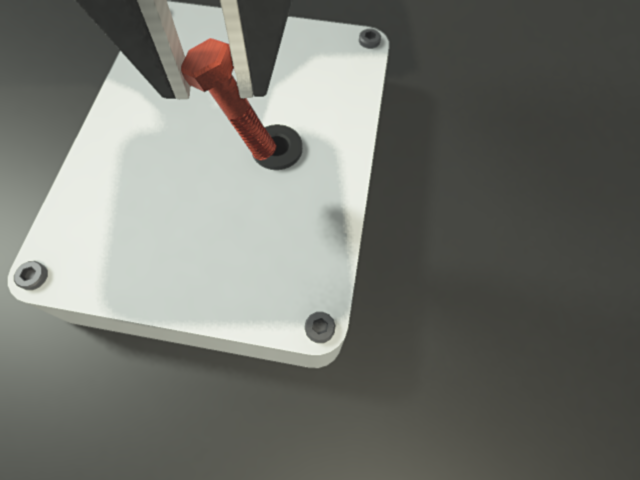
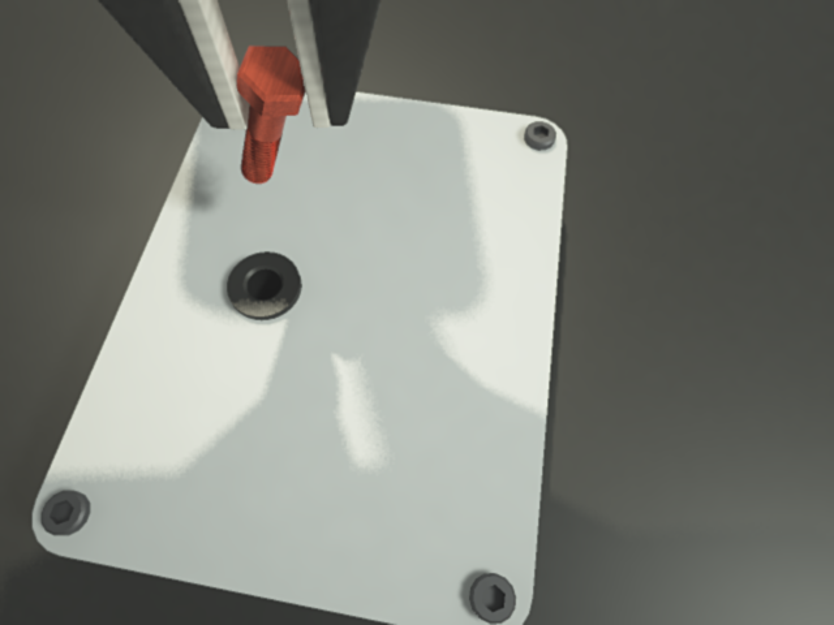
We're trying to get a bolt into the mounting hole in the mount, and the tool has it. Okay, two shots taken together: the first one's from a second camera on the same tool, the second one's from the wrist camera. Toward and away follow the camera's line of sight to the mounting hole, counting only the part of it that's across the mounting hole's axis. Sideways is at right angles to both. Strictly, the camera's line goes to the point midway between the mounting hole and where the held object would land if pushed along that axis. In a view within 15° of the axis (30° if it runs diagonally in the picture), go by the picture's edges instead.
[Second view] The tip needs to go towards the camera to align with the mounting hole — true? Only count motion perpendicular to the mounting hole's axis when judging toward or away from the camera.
yes
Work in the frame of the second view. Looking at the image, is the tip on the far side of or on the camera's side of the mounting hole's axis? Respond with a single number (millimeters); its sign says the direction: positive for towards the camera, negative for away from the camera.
-10.7
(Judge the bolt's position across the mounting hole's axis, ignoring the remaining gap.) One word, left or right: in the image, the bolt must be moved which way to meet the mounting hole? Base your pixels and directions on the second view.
left
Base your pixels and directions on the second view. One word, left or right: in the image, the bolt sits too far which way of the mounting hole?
right
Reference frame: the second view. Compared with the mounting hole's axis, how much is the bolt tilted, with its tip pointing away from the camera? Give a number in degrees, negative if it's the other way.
14
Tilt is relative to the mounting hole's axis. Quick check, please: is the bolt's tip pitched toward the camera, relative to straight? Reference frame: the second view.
No
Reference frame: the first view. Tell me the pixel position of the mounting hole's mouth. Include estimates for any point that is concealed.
(276, 144)
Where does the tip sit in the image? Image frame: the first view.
(264, 150)
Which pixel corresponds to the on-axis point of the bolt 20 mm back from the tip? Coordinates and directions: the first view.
(211, 69)
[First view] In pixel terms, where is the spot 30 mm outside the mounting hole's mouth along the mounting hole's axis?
(264, 38)
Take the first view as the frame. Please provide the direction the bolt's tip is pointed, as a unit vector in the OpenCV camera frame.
[0.34, 0.48, 0.81]
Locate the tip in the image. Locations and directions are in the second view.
(256, 170)
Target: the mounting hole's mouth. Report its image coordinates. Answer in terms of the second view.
(263, 283)
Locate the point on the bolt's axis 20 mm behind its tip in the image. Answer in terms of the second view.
(273, 85)
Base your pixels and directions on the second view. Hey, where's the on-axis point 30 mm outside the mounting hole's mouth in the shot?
(205, 167)
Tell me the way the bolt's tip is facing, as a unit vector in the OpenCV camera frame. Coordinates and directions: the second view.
[-0.34, 0.29, 0.89]
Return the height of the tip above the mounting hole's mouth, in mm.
14.2 mm
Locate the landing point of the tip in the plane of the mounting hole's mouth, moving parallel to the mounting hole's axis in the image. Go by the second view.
(275, 222)
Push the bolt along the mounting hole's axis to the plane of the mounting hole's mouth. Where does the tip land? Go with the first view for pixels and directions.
(270, 188)
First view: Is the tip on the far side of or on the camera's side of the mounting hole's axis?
camera's side
